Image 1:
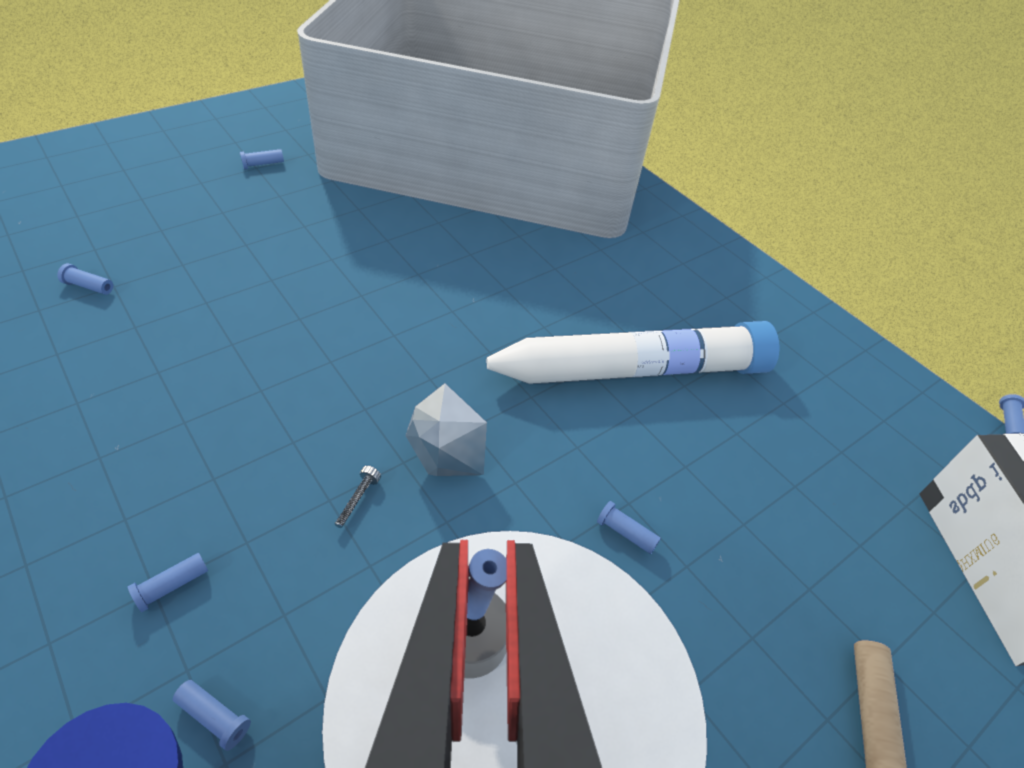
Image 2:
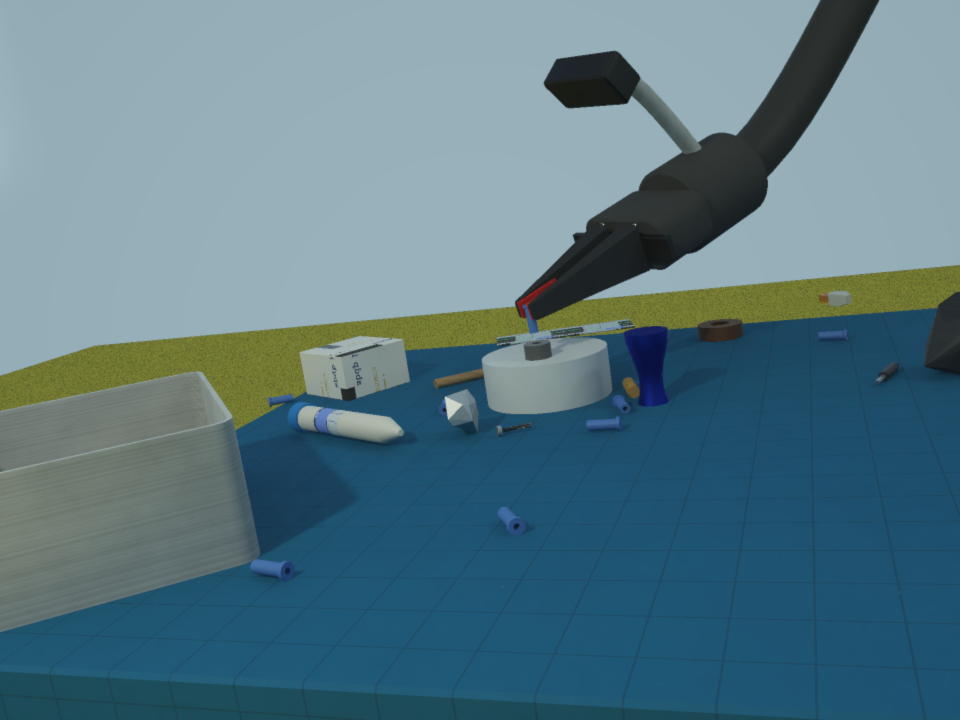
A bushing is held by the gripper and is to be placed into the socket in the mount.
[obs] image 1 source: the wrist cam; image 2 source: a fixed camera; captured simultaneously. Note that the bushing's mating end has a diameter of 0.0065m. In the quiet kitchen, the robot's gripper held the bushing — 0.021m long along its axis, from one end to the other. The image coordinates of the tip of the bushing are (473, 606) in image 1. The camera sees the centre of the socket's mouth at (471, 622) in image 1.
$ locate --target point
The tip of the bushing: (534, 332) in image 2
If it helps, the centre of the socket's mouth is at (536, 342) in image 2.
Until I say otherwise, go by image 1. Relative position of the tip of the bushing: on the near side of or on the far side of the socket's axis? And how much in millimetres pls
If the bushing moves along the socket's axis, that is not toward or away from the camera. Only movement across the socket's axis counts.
Far side, 1.0 mm
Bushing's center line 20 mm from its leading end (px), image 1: (489, 569)
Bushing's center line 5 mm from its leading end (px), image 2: (532, 326)
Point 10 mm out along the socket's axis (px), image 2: (534, 329)
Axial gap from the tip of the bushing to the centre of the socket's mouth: 7.6 mm
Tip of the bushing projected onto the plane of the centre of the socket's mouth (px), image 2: (535, 343)
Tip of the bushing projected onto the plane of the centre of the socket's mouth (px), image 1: (472, 618)
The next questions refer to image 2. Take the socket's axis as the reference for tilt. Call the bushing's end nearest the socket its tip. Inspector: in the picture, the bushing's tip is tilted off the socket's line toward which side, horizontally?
Right
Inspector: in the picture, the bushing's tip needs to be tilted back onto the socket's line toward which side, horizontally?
Left
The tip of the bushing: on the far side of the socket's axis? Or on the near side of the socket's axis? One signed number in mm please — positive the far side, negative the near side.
-0.6
